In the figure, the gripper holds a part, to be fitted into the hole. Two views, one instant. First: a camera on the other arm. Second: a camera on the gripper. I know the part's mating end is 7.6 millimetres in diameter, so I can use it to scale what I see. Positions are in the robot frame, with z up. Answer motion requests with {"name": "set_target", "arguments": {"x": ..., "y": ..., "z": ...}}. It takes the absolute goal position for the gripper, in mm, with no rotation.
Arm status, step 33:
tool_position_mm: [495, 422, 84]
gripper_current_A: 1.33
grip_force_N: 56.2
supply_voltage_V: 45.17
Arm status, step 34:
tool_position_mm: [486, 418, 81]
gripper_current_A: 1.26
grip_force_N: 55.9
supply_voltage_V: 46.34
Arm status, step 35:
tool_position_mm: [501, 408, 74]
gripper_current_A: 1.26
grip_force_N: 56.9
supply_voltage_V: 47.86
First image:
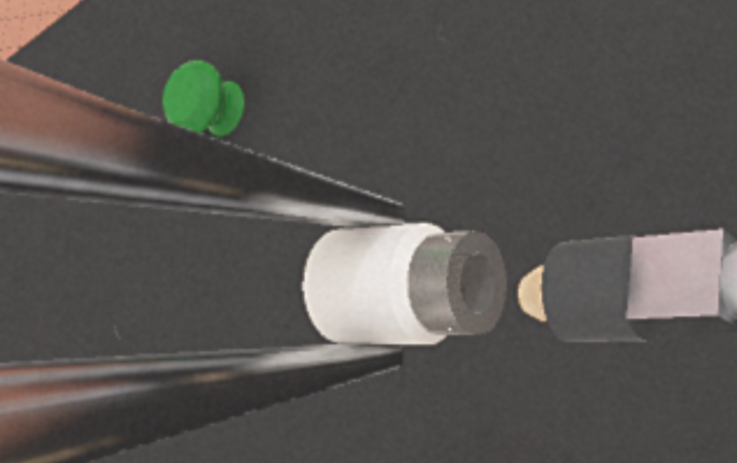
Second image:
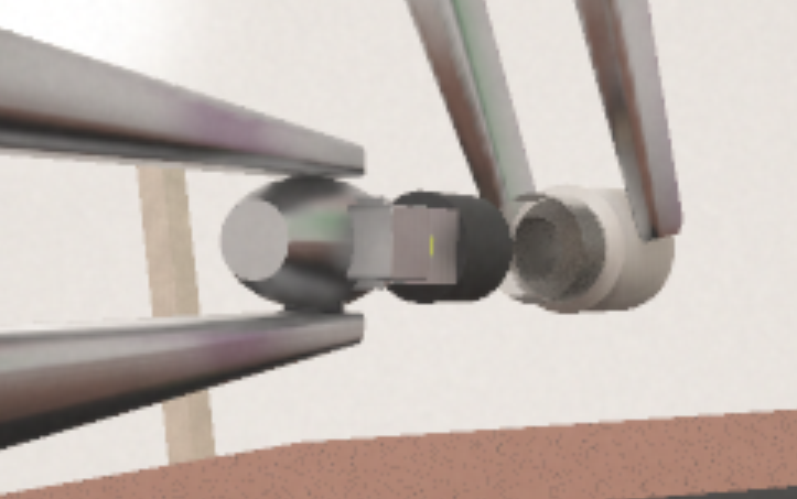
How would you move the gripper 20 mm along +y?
{"name": "set_target", "arguments": {"x": 501, "y": 428, "z": 74}}
